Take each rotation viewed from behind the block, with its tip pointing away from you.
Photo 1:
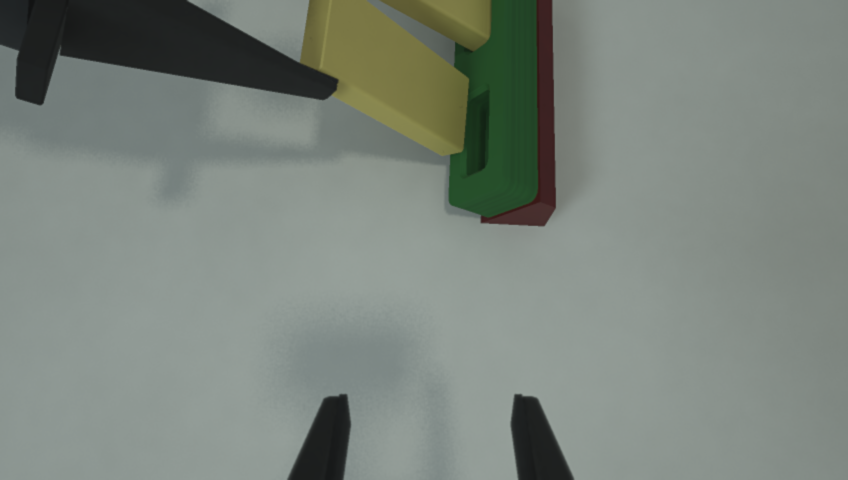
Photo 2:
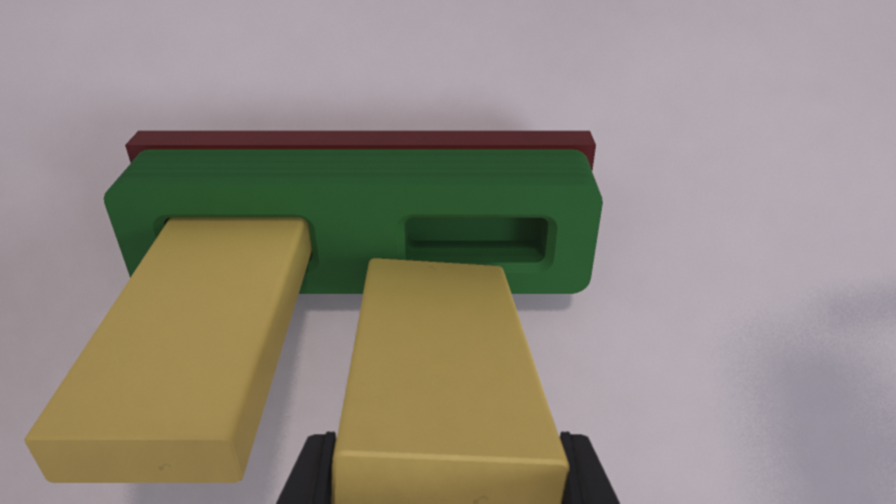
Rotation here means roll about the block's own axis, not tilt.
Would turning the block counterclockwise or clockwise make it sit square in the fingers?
Counterclockwise
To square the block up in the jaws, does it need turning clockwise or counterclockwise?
Counterclockwise
